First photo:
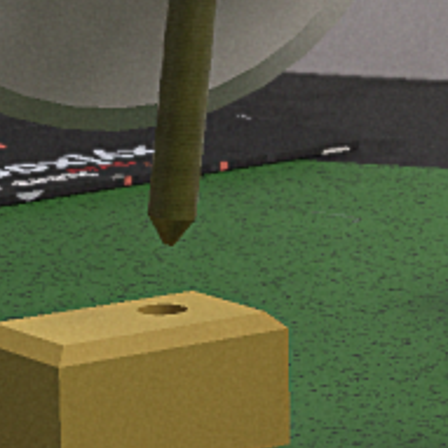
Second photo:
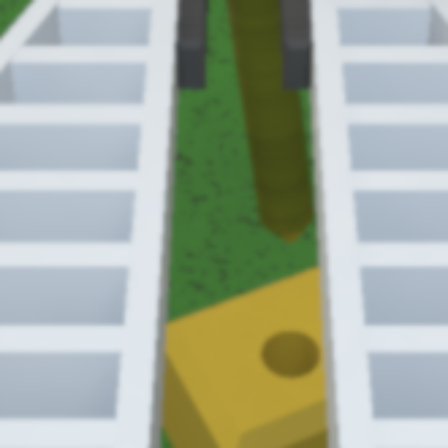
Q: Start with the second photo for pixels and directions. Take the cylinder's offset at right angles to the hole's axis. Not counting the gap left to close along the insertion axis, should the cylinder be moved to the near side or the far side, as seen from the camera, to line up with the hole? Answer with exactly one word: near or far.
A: near
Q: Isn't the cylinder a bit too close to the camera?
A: No
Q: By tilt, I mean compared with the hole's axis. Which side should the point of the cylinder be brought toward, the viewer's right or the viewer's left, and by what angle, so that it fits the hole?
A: The viewer's left, 7°
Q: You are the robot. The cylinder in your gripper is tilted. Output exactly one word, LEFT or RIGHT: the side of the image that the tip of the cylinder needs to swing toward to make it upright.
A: LEFT
